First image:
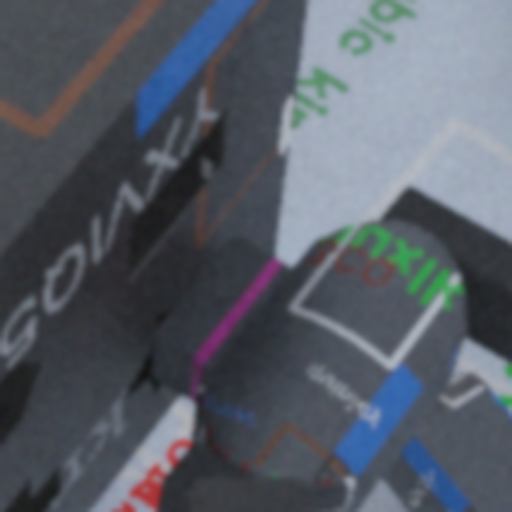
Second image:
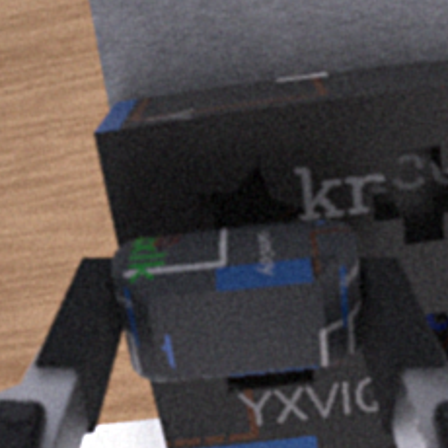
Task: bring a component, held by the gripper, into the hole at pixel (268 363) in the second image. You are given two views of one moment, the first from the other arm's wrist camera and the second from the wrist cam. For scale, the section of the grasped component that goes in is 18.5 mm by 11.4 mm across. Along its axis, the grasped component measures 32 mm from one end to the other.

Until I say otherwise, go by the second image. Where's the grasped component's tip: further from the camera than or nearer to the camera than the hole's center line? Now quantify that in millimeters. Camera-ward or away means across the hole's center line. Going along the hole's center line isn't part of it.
27.9 mm nearer
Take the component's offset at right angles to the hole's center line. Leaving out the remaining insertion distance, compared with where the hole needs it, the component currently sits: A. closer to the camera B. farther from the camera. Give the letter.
A
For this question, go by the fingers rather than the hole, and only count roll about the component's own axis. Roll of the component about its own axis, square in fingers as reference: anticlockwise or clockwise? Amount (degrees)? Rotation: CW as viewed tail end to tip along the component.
6.4 degrees anticlockwise
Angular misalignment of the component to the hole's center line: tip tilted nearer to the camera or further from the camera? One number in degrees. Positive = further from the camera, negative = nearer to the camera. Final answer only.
0.0
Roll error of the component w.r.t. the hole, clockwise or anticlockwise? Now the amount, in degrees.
1.7 degrees clockwise
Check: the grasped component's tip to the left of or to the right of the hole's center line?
left
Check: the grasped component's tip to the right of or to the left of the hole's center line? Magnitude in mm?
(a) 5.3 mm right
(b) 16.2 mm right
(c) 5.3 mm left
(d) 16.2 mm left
c
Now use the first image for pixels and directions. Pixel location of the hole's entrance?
[178, 196]
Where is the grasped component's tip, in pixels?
[191, 305]
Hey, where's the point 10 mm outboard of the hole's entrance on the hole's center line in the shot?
[248, 237]
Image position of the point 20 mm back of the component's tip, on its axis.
[320, 382]
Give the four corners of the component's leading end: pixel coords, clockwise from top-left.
[231, 236], [226, 280], [152, 372], [154, 331]
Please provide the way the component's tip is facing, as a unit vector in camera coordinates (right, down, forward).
[-0.81, -0.51, 0.29]
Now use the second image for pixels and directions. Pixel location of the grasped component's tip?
[239, 251]
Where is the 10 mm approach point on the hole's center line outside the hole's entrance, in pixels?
[270, 389]
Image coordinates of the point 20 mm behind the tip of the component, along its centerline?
[239, 297]
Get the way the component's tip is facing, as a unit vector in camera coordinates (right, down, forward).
[0.00, -0.39, 0.92]
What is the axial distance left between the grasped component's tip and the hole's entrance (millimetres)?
1.2
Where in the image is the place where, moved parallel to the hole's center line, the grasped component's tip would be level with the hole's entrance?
[239, 249]
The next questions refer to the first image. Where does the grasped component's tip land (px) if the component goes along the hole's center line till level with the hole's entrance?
[184, 300]
